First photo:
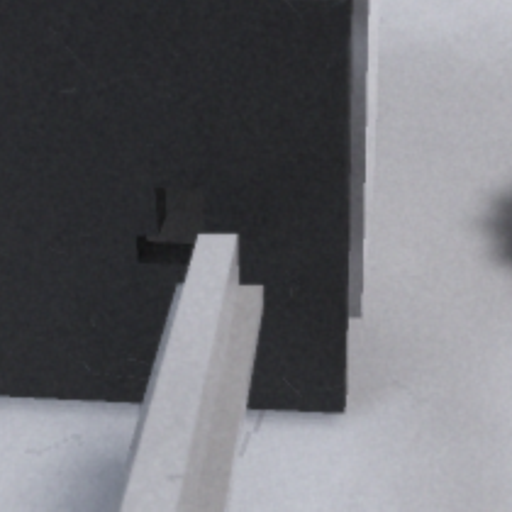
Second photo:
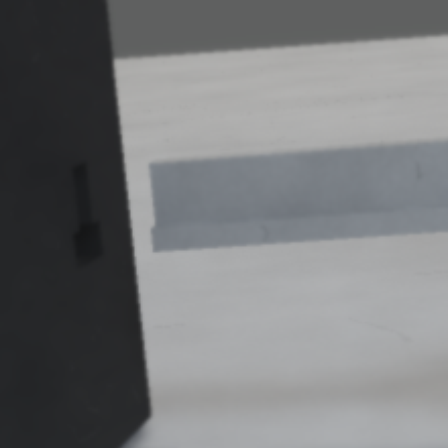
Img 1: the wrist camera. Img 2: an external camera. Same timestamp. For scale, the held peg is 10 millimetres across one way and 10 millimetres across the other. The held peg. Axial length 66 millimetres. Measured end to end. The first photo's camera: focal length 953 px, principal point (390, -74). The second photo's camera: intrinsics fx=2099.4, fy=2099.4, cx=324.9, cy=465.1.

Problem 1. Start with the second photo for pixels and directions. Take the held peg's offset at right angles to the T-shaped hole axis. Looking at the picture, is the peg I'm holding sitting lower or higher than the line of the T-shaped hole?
higher
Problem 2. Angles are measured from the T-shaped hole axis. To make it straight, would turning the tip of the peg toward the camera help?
No
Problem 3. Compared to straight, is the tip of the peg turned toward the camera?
Yes
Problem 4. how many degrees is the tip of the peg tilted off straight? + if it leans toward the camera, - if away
+2°
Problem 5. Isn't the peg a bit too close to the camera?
No
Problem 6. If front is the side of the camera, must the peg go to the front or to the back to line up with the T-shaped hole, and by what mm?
To the front, 6.2 mm.
